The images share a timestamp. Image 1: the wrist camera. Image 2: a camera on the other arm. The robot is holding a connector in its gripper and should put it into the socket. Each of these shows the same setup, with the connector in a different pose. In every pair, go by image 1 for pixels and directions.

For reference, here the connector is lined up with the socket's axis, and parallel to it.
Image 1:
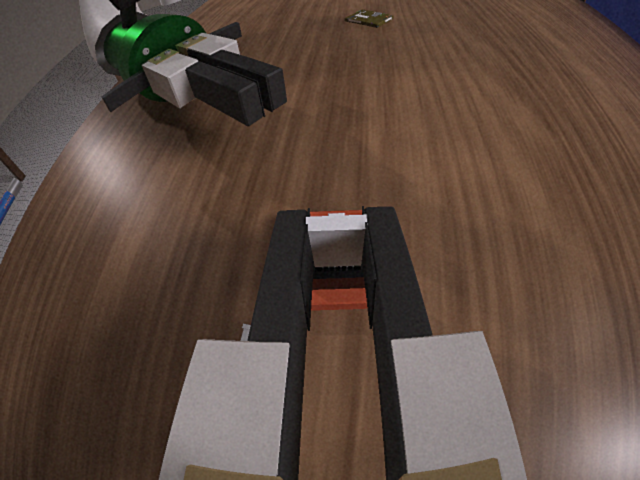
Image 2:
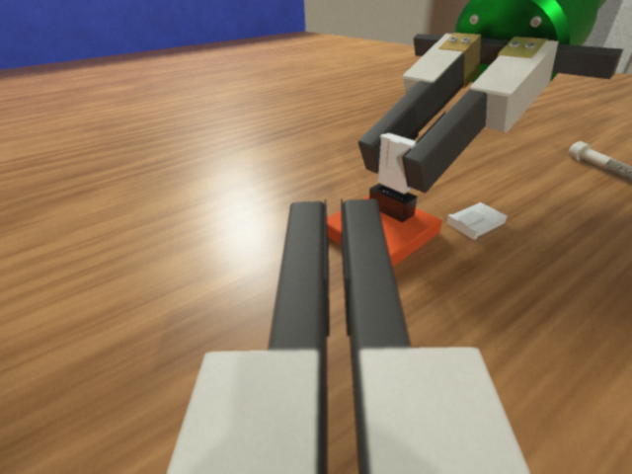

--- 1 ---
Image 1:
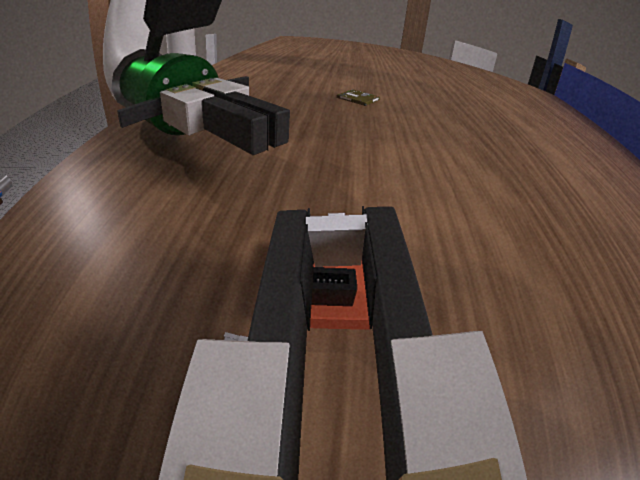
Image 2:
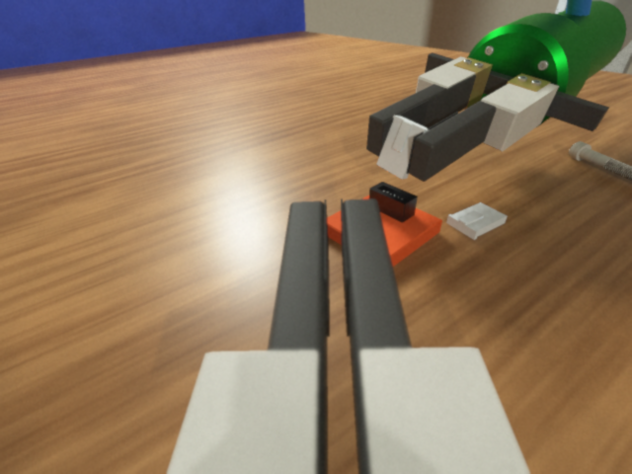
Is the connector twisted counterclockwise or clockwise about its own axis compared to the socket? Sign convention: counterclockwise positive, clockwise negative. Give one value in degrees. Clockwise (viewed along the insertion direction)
0

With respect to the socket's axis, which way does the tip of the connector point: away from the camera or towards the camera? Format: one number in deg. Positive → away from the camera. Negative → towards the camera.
+18

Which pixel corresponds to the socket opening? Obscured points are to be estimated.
x=327, y=277

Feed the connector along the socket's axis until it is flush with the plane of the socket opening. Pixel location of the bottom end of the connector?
x=334, y=279

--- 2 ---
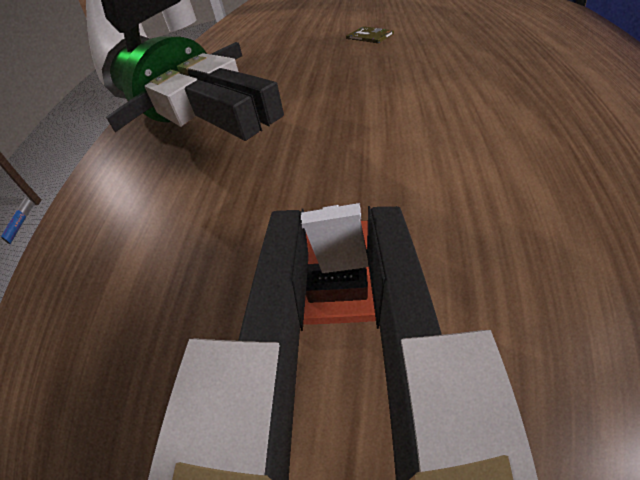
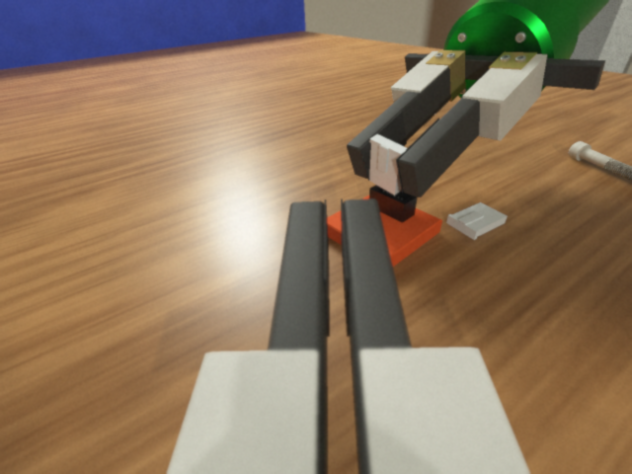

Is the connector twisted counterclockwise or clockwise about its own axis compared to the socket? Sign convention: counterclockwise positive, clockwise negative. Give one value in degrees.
0

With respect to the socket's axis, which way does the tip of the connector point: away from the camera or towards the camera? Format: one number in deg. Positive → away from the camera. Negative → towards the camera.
-10

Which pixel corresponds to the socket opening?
x=335, y=275

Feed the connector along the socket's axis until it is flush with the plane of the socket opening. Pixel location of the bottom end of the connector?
x=346, y=269
